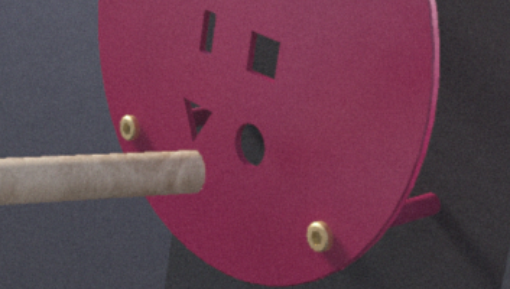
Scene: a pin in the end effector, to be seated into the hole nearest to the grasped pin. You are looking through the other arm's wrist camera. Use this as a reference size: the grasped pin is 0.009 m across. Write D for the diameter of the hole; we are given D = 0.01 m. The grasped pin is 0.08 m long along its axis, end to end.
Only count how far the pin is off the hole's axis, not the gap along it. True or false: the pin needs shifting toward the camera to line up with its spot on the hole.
True
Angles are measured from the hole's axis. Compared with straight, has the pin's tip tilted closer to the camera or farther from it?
Closer to the camera.
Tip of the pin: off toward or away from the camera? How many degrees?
Toward, 17°
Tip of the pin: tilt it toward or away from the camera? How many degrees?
Away, 17°
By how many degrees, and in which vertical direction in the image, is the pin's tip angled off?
8° down
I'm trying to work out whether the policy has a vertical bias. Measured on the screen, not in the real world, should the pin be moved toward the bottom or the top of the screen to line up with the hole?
Top
